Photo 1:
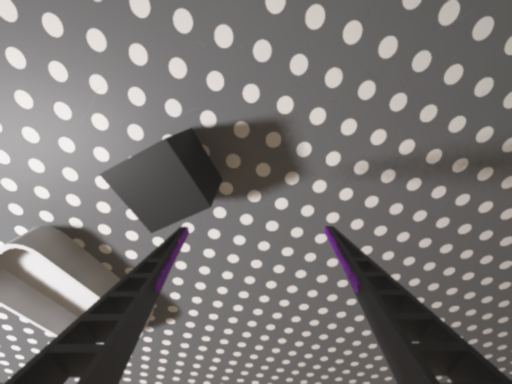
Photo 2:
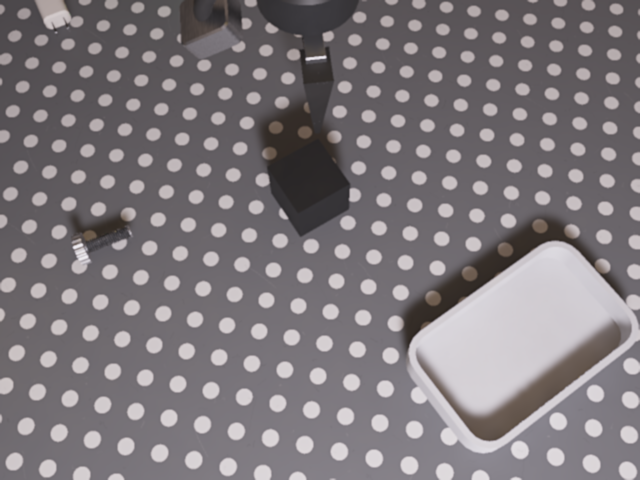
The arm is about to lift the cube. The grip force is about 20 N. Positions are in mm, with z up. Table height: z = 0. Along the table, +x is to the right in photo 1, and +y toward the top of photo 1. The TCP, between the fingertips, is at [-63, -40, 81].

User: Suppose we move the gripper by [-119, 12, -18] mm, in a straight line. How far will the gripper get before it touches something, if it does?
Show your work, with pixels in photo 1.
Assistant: Path of the gripper's tip: [256, 229] to [67, 196]
Height above the table: 81 mm to 63 mm
Nothing is in the way.
Answer: All the way
